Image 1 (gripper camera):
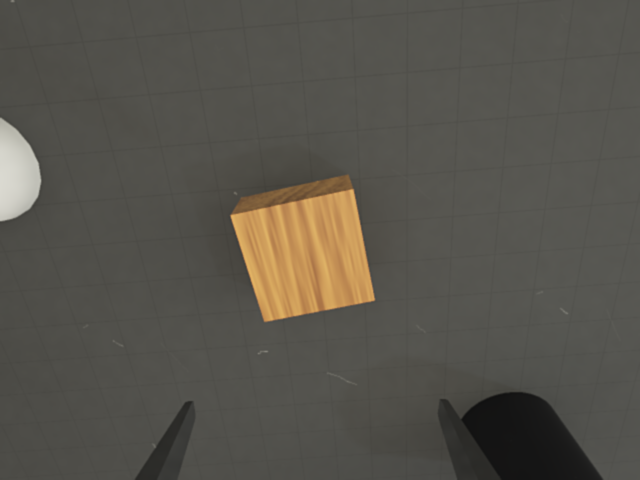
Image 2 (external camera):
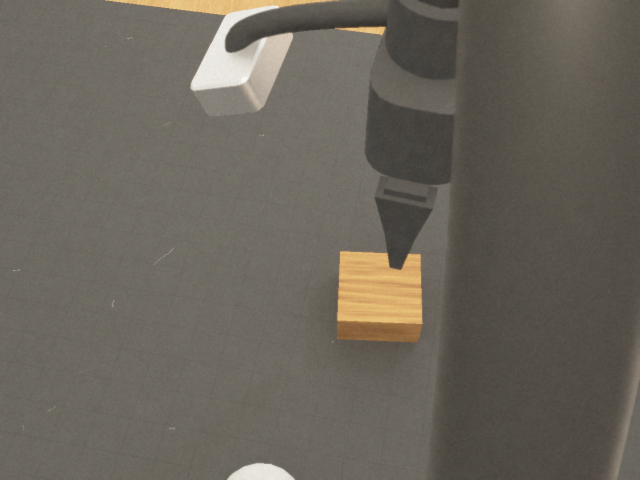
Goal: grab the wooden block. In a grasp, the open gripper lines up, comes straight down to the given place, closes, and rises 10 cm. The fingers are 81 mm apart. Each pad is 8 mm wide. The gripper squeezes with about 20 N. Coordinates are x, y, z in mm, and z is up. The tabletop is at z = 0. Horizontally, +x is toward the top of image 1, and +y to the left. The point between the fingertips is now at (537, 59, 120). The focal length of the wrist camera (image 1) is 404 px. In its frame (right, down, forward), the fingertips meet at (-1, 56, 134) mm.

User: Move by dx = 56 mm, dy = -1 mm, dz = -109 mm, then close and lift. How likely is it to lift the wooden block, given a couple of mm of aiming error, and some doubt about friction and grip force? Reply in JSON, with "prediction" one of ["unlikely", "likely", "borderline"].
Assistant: {"prediction": "unlikely"}

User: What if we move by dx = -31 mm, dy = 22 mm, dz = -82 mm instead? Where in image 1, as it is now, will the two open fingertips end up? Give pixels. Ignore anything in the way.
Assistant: (203, 338) and (351, 337)

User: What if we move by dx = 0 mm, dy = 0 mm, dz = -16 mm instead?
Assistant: (206, 374) and (426, 372)

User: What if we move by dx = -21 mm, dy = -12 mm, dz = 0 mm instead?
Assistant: (235, 454) and (465, 451)

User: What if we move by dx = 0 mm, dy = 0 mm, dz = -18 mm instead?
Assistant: (208, 370) and (424, 369)

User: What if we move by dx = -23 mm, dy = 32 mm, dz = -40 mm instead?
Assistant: (153, 379) and (336, 378)

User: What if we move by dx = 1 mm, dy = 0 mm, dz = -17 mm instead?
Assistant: (206, 370) and (426, 369)

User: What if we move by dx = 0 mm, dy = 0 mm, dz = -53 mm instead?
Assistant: (227, 318) and (405, 317)
